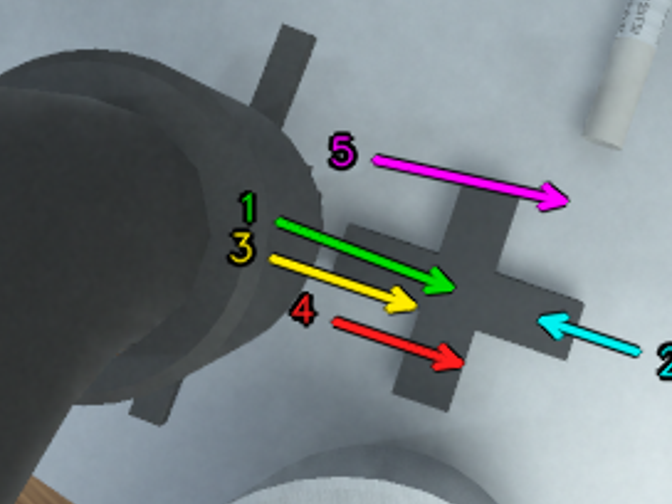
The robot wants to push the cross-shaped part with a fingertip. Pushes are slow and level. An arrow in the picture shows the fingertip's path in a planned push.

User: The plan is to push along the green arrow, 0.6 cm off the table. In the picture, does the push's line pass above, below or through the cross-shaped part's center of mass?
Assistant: Through it

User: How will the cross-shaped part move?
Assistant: It slides along with almost no turn.
